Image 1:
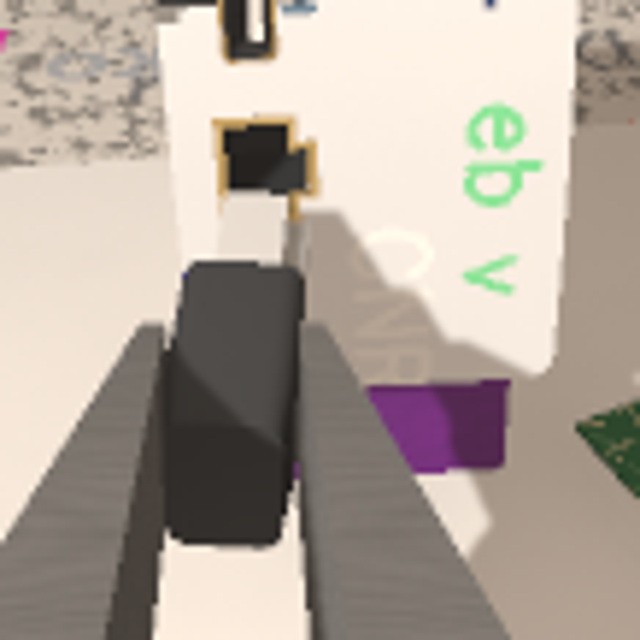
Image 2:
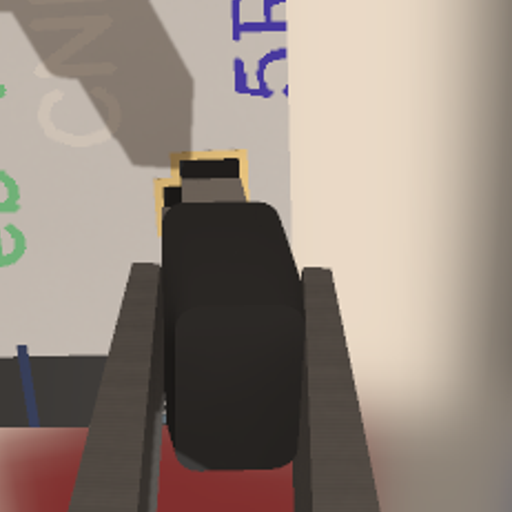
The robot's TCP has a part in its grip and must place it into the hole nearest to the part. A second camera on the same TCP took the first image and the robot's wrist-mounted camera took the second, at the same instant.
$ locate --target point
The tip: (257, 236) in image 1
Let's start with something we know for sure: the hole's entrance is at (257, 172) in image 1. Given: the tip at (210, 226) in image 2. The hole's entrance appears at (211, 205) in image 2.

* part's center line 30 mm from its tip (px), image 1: (229, 437)
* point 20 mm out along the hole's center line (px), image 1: (255, 276)
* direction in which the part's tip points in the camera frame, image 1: [0.09, -0.54, 0.84]
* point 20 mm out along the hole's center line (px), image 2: (209, 282)
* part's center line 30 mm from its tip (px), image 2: (232, 354)
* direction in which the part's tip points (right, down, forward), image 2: [-0.08, -0.32, 0.94]
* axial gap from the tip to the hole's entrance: 10 mm
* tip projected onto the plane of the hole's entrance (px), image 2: (210, 191)
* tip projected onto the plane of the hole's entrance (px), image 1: (258, 186)
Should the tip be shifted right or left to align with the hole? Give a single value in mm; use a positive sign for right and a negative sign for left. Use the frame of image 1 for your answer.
0
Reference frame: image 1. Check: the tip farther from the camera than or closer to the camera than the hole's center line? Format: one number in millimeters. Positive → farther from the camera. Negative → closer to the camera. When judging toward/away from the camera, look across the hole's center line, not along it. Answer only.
+2
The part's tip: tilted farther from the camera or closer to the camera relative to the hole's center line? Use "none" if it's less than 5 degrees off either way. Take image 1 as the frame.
none
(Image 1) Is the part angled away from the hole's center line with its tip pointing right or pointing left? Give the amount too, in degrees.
right, 4.1 degrees
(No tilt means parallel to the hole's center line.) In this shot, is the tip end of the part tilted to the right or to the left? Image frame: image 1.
It's tilted to the right.
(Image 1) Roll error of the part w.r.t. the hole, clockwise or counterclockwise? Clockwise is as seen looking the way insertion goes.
clockwise
